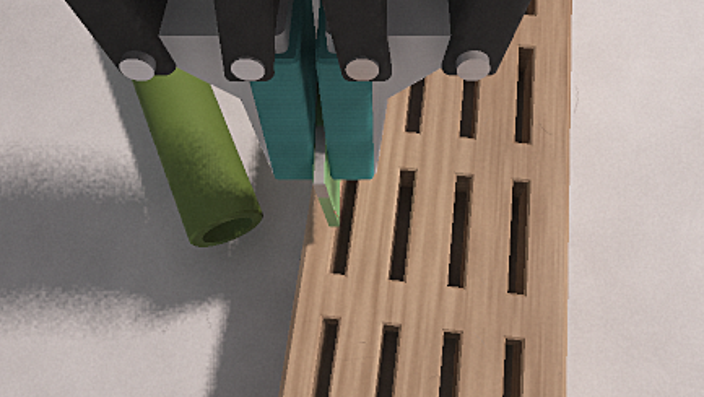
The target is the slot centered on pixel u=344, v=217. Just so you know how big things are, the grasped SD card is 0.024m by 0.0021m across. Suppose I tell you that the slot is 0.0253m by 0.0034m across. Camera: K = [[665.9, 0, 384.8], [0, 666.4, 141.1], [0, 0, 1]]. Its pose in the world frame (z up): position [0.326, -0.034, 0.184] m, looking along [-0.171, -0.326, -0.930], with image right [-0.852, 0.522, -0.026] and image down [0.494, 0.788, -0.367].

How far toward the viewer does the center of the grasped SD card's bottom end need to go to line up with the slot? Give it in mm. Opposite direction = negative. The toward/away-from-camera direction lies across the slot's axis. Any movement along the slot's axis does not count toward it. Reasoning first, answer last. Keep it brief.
Leading end at [335, 172], slot at [344, 217]
Gap along the axis ≈ 9.2 mm
Pushed straight in, it lands at [339, 185]
Its miss has a component of 32.1 px away from the viewer
Scale that way ≈ 4.24 px/mm
Offset = 32.1 / 4.24 = 7.6 mm
So: 7.6
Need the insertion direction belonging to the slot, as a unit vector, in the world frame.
[0.00, 0.00, -1.00]
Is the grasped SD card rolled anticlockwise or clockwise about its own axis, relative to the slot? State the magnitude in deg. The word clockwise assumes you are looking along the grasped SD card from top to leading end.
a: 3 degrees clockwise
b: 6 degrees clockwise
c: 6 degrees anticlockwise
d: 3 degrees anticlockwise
c
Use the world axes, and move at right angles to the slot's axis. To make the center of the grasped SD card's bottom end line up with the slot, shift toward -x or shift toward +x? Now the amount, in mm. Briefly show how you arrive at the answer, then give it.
Move to the right ≈ -1.0 mm, along [-0.97, 0.24, 0.00]
Move away from the viewer ≈ -7.6 mm, along [-0.24, -0.97, 0.00]
x: -1.0 × -0.97 + -7.6 × -0.24 = 2.8 mm
So: 2.8 mm +x
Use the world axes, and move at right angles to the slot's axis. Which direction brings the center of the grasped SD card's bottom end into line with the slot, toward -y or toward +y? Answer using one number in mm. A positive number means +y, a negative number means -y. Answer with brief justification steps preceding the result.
Move to the right ≈ -1.0 mm, along [-0.97, 0.24, 0.00]
Move away from the viewer ≈ -7.6 mm, along [-0.24, -0.97, 0.00]
y: -1.0 × 0.24 + -7.6 × -0.97 = 7.1 mm
So: 7.1
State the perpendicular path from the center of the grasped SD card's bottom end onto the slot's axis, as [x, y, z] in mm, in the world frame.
[2.8, 7.1, 0.0]
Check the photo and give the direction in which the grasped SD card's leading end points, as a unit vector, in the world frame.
[0.00, -0.03, -1.00]
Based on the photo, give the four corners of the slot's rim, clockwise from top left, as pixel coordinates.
[344, 163], [359, 164], [344, 274], [328, 272]
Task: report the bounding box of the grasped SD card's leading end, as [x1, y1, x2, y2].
[329, 120, 341, 226]
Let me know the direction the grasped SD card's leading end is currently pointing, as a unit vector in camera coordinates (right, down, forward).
[0.01, 0.34, 0.94]
